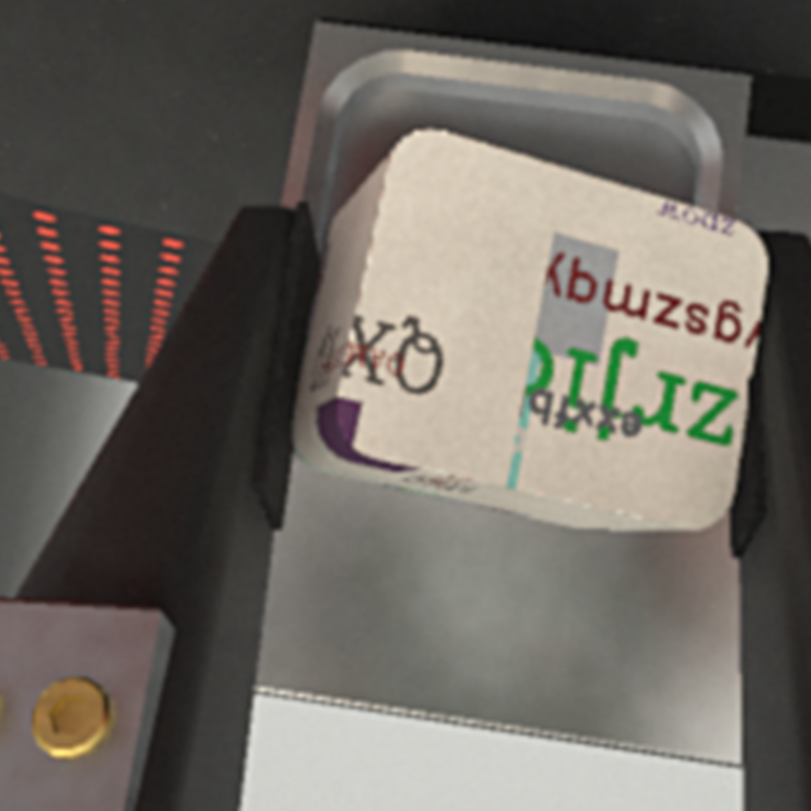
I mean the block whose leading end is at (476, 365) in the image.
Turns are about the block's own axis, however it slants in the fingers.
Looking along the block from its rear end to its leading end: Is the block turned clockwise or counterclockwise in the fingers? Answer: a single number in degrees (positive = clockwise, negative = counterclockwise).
8

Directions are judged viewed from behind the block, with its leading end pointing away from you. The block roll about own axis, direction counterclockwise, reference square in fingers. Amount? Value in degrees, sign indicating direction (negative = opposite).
-8

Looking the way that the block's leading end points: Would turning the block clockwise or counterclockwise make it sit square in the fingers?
counterclockwise
